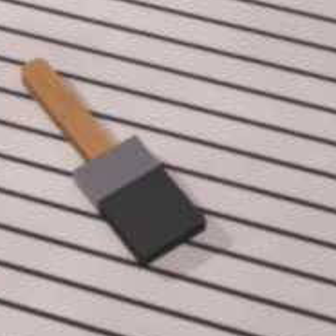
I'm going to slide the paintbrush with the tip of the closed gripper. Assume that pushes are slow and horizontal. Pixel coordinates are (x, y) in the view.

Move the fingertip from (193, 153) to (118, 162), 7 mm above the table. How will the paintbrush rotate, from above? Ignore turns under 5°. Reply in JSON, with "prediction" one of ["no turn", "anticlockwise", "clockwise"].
{"prediction": "no turn"}
